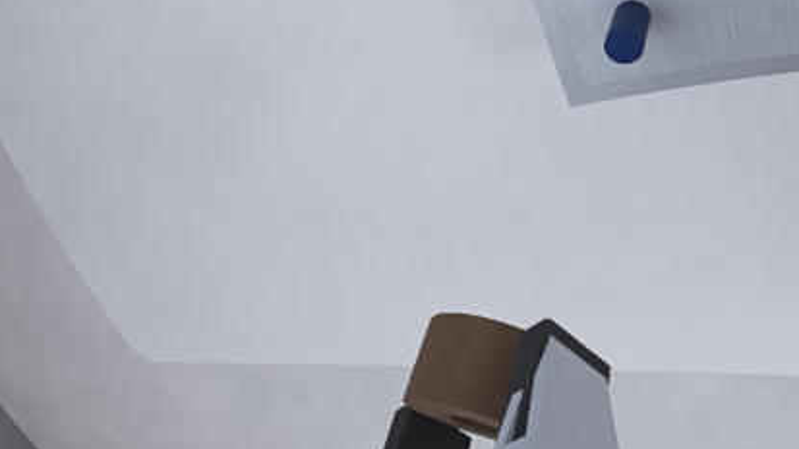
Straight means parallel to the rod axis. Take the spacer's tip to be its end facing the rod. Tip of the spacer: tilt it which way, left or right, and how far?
4° to the left
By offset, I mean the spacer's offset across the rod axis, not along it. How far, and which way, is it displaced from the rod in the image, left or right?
7.1 mm left
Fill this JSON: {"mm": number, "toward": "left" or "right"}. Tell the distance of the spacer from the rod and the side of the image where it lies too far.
{"mm": 7.1, "toward": "left"}
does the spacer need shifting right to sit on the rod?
yes
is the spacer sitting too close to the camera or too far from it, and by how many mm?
too far from the camera, 11.2 mm
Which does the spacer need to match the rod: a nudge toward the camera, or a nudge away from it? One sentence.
It needs a nudge toward the camera.
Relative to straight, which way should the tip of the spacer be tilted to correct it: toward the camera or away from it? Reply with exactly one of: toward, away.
away
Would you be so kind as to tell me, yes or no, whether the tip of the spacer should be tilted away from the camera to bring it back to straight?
Yes
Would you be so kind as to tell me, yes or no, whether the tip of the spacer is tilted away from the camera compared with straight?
No
